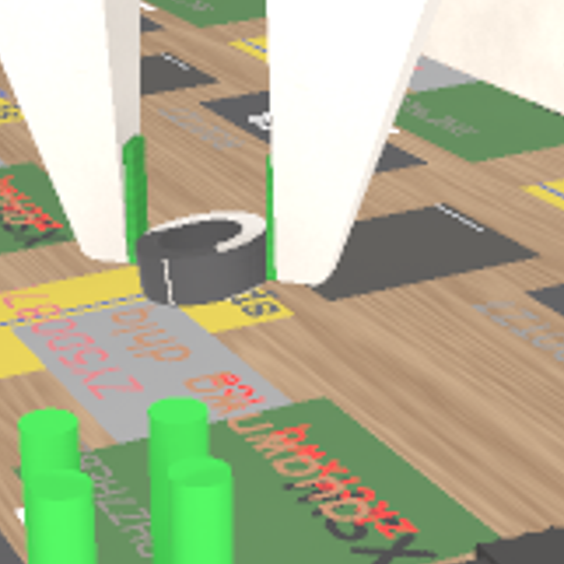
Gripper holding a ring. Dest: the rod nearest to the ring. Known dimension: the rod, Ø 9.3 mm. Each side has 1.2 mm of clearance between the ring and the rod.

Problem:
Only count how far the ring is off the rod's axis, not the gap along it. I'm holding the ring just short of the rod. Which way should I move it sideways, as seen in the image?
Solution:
Left.
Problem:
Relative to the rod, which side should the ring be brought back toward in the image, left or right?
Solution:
Left
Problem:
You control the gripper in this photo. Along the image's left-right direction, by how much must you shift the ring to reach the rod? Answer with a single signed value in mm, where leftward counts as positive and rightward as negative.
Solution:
+1.3 mm
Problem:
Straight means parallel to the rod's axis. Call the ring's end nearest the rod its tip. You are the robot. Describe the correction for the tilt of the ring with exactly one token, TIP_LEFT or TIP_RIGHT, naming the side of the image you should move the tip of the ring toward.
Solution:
TIP_LEFT
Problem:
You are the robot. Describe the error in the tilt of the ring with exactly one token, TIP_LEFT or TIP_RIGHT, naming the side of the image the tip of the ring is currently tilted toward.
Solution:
TIP_RIGHT
